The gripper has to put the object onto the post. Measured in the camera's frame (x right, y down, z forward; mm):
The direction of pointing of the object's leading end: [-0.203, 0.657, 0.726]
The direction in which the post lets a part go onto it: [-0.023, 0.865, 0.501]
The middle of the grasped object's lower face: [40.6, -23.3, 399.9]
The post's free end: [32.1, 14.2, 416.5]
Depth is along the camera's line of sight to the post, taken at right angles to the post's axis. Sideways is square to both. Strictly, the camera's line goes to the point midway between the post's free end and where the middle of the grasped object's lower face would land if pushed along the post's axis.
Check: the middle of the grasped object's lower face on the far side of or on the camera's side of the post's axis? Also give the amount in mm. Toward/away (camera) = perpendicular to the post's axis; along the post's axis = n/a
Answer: far side, 5.3 mm
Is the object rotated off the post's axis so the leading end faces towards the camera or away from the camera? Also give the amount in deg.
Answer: away, 16°
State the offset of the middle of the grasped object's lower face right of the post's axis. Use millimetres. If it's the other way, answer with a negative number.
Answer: +7.0
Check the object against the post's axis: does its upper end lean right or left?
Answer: right
